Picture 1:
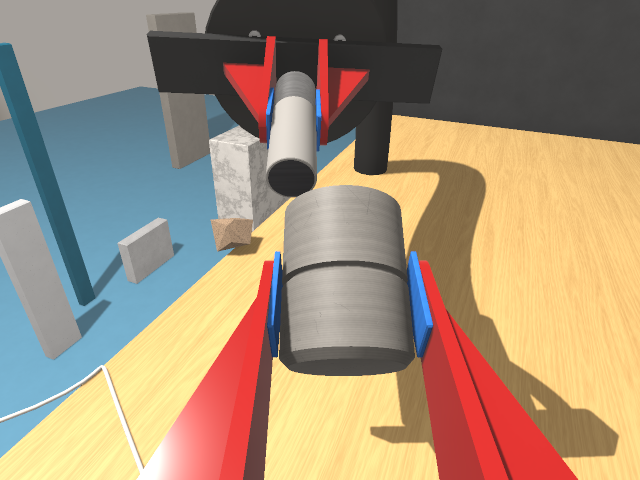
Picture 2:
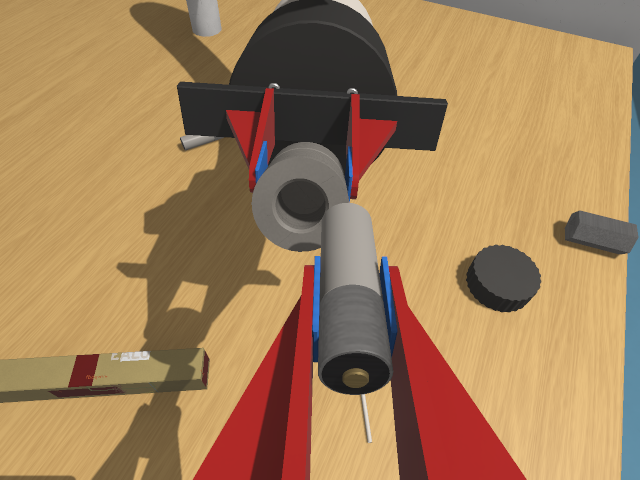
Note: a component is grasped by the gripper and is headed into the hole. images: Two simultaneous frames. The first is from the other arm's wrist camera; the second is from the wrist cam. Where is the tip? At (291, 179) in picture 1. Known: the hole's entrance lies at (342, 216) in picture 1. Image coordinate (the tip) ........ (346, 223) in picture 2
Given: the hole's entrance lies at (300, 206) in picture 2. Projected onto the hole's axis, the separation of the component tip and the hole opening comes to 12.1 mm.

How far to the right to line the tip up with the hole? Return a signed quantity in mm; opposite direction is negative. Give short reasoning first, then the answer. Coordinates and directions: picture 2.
Tip at (346, 223), hole at (300, 206)
Gap along the axis ≈ 12.1 mm
Pushed straight in, it lands at (344, 211)
Its miss has a component of 44.4 px to the right
Scale that way ≈ 3.2 px/mm
Offset = 44.4 / 3.2 = 13.9 mm
Final answer: -13.9
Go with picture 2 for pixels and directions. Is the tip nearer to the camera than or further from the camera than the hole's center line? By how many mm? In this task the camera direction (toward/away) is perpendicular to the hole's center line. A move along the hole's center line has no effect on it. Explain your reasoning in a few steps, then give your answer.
Picture 2: tip at (346, 223), hole at (300, 206)
Picture 1: tip at (291, 179), hole at (342, 216)
Let g be the gap along the axis, d the offset away from picture 2's camera, and s the offset to the right in picture 2
s ≈ 13.9 mm
In picture 2 it looks 1.8 mm out along the axis: 0.28 g + 0.94 d - 0.18 s = 1.8
In picture 1 it looks 10.7 mm out along the axis: 0.88 g - 0.47 d + 0.04 s = 10.7
Solving: g = 12.1 mm, d = 1.0 mm
Final answer: further, 1.0 mm
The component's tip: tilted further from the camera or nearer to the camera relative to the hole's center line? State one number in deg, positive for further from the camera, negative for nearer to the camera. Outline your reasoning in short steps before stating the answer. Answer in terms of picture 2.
Tip at (346, 223)
50 mm back along its center line: (355, 375)
If it were straight, that would be at (359, 313)
The difference has a component of 68.9 px further from the camera
At about 4.71 px/mm, that's 68.9 / 4.71 = 14.6 mm
Its rear end leans asin(14.6 / 50) = 17° that way, so its tip points nearer to the camera
Final answer: -17
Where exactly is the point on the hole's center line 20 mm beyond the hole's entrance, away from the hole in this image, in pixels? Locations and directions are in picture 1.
(340, 154)
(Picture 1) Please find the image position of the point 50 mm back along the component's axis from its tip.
(295, 90)
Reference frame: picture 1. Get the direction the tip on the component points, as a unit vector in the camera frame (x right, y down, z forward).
[0.02, 0.74, -0.67]
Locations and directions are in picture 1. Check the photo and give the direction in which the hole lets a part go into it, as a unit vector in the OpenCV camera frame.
[0.00, 0.90, -0.43]
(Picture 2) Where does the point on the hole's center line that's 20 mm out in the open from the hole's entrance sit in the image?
(296, 227)
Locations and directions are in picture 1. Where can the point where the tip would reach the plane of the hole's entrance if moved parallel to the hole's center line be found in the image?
(290, 217)
